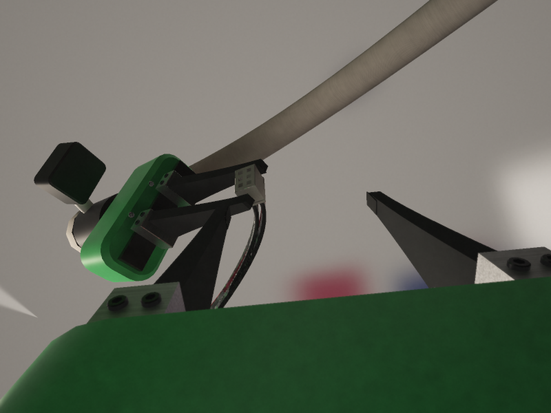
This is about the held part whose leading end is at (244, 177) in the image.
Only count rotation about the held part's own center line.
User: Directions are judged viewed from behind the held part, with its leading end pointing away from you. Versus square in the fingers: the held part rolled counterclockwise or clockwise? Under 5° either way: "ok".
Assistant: clockwise

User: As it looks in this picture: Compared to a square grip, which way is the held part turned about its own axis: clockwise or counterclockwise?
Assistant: counterclockwise

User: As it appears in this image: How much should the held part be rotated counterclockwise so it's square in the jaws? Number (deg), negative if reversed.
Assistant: -21

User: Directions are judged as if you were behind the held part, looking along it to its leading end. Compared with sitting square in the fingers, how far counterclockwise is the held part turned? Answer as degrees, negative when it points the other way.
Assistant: -21
